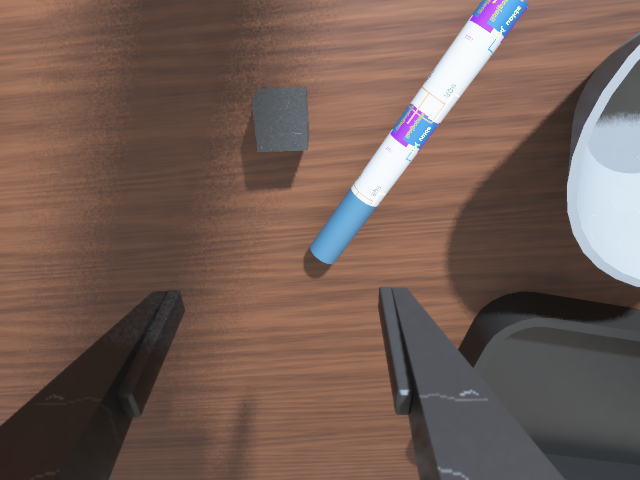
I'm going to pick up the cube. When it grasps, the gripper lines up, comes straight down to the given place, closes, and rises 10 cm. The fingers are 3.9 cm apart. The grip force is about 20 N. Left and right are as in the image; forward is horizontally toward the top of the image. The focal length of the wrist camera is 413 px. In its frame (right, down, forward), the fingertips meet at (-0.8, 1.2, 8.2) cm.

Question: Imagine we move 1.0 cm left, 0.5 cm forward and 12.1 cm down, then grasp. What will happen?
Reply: It's held firmly, and lifts cleanly.
